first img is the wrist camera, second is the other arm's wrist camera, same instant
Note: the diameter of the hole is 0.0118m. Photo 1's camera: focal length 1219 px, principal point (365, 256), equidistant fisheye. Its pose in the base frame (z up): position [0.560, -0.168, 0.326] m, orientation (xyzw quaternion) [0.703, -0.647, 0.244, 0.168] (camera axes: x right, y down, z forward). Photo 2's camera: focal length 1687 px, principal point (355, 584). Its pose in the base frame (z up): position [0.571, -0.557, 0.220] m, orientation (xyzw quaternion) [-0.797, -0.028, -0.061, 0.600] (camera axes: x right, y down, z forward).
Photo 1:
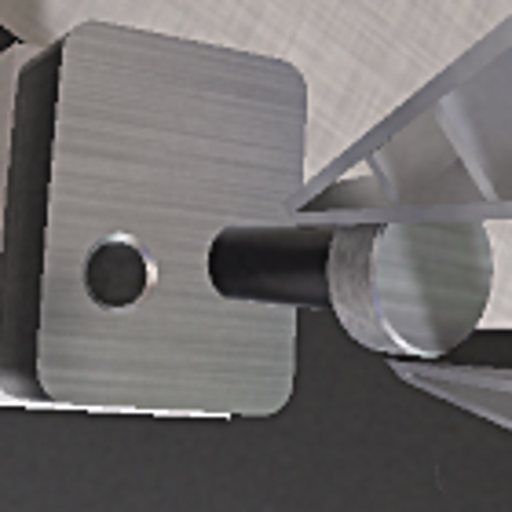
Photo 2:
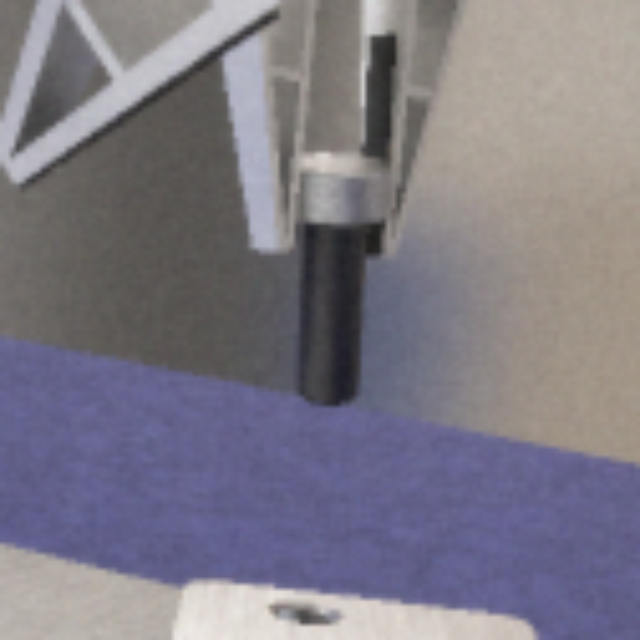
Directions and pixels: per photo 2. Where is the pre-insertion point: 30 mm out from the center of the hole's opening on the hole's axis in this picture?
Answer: (325, 459)

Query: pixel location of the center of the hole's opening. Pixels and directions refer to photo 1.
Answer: (120, 273)

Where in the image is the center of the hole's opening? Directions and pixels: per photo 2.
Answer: (305, 613)

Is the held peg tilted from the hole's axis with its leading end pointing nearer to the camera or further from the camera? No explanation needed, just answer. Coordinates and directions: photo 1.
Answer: nearer

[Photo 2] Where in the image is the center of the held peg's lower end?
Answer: (327, 397)

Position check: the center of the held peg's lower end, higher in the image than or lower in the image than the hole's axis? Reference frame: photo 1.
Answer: lower

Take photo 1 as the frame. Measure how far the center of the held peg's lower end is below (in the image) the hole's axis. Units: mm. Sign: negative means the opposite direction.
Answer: 1

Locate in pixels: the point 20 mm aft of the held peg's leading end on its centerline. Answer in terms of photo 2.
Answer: (332, 290)

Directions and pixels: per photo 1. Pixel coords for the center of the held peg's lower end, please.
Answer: (235, 262)

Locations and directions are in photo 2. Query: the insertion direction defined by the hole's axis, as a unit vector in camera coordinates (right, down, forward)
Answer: [-0.13, 0.95, 0.27]

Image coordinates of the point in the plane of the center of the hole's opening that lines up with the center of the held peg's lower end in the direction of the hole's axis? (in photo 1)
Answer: (125, 280)

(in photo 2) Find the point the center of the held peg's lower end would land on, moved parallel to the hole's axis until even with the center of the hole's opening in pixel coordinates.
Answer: (299, 614)

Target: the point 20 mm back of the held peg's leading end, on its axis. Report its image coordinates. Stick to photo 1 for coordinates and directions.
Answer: (320, 266)

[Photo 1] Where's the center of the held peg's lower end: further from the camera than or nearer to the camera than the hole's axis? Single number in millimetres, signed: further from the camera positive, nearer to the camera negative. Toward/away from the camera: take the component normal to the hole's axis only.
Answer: 1

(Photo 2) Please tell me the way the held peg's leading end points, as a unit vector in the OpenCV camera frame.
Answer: [-0.05, 0.92, 0.40]

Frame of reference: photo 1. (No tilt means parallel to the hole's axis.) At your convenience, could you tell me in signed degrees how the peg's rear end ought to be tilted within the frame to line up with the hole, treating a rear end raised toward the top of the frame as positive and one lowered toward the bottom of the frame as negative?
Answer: +7°

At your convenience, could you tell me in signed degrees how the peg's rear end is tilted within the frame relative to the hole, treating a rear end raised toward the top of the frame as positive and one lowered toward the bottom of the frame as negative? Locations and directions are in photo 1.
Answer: -7°

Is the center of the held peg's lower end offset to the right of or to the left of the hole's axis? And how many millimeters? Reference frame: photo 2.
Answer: 1 mm left

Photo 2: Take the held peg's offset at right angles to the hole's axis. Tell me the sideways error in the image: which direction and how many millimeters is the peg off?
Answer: Left, 1 mm
